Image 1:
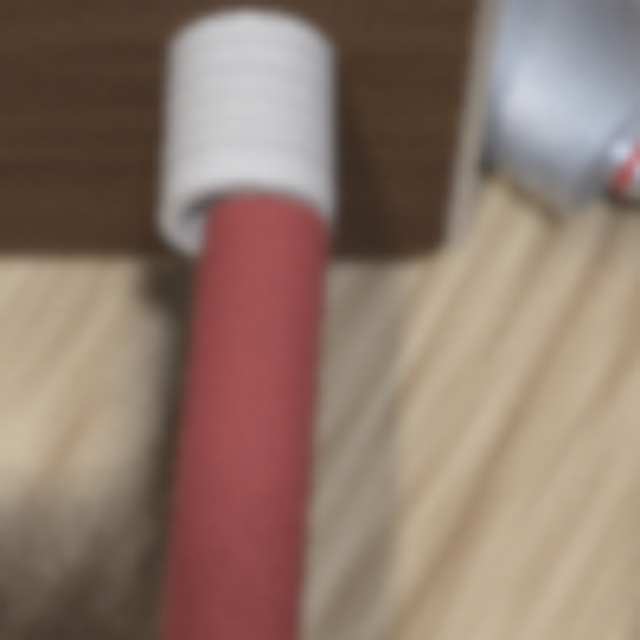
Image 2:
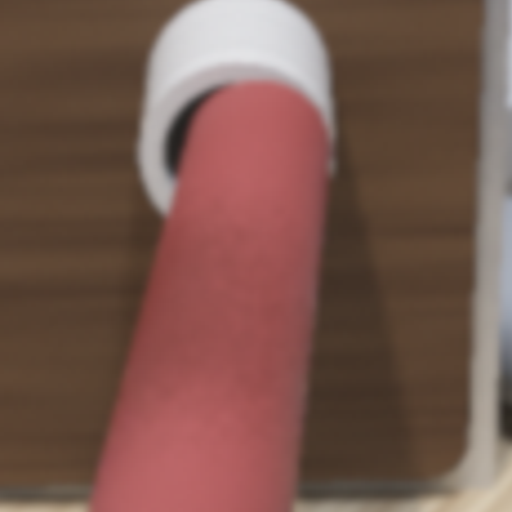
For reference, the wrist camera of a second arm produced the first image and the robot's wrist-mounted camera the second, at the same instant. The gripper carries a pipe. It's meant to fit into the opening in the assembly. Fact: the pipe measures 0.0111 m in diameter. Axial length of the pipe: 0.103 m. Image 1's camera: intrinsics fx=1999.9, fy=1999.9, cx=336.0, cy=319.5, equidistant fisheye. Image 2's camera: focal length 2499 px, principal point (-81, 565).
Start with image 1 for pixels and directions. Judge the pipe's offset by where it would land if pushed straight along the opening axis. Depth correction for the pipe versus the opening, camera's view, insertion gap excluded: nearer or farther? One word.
farther
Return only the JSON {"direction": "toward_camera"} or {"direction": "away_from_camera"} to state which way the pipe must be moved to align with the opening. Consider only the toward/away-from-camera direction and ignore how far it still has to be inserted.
{"direction": "away_from_camera"}
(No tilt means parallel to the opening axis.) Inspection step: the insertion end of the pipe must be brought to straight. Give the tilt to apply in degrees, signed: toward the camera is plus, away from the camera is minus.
3°
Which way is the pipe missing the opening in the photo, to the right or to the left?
It's missing it to the right.
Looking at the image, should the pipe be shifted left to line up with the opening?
Yes
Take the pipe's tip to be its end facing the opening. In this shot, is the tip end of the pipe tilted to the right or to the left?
It's tilted to the right.
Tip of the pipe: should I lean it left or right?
Left.
